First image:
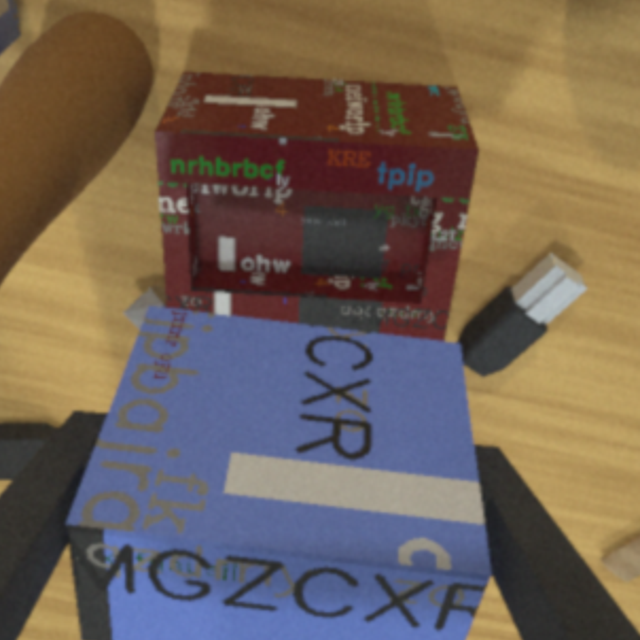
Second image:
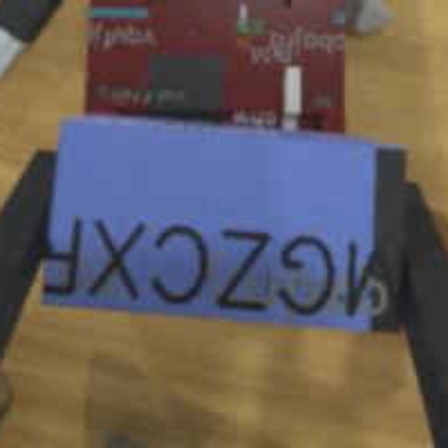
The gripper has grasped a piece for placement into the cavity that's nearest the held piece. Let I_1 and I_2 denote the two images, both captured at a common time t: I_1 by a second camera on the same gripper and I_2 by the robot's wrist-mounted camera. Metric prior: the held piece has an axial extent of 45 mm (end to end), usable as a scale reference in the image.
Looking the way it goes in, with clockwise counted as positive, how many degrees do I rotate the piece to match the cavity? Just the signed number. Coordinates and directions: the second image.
-3

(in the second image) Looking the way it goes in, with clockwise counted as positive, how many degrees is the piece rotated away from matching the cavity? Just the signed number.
+3

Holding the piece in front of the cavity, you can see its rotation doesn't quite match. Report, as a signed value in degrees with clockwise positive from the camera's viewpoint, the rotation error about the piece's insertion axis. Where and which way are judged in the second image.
+3 degrees

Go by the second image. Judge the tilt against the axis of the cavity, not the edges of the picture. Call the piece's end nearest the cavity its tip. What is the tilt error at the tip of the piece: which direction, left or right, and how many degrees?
Left, 2°

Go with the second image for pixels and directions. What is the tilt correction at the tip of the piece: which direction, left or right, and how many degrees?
Right, 2°

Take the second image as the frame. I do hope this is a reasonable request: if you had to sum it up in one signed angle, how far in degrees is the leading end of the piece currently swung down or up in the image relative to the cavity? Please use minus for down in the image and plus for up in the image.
-2°

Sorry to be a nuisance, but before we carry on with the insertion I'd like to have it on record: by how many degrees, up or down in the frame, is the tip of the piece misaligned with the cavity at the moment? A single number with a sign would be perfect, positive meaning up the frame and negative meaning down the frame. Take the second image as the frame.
-2°
